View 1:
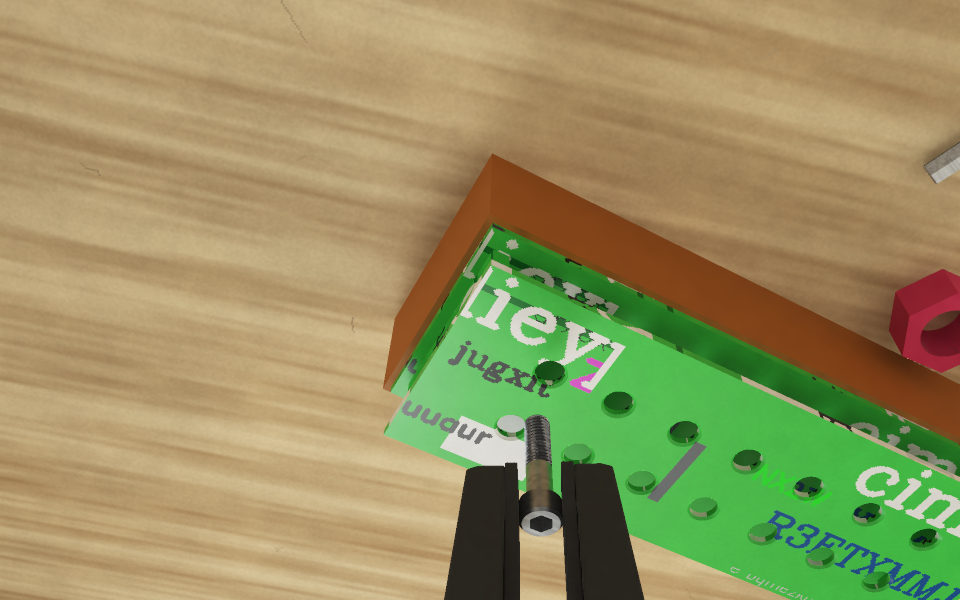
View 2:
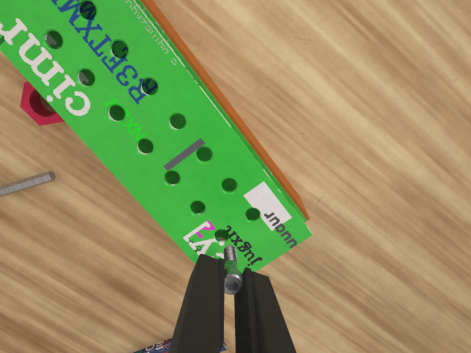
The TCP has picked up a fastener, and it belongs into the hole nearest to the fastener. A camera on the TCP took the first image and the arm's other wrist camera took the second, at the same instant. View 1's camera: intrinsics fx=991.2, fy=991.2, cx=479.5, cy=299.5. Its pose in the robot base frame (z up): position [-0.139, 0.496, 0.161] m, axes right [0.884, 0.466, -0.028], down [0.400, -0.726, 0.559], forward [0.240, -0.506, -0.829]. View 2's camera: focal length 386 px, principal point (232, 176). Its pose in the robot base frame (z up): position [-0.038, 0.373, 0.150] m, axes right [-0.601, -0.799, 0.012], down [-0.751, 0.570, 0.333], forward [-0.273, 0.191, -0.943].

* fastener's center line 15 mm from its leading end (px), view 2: (231, 275)
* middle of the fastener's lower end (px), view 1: (537, 423)
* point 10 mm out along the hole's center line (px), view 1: (552, 415)
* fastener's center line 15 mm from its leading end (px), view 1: (540, 497)

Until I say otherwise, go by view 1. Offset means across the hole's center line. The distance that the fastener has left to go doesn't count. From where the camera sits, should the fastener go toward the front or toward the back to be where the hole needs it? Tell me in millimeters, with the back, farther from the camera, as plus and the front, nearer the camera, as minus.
-1 mm

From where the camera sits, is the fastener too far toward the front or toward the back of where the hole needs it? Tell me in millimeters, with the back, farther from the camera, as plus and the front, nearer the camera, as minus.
+1 mm
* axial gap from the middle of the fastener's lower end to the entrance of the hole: 0.010 m
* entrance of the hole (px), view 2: (221, 236)
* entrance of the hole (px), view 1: (550, 374)
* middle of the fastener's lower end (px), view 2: (229, 250)
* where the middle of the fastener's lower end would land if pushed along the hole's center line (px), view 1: (535, 382)

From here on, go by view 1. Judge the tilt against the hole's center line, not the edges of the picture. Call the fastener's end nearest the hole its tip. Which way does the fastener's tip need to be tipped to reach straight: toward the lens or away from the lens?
Away from the lens, by 3°.

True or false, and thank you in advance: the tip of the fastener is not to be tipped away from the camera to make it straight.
False
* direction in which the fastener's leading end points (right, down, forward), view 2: [-0.03, -0.28, 0.96]
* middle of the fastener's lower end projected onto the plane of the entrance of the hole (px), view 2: (229, 235)
